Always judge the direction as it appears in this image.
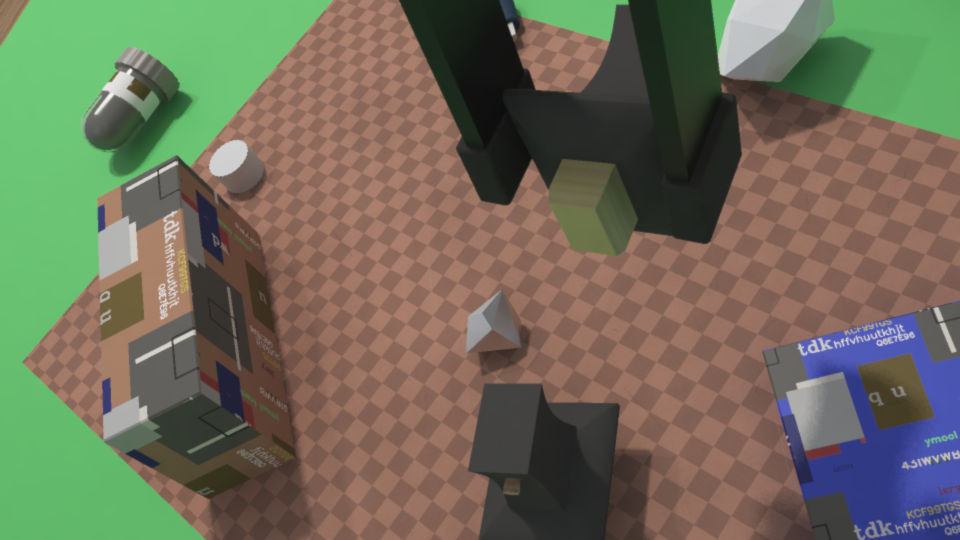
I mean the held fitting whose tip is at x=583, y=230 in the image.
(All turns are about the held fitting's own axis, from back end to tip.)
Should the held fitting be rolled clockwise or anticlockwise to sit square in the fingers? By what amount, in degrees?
6 deg clockwise
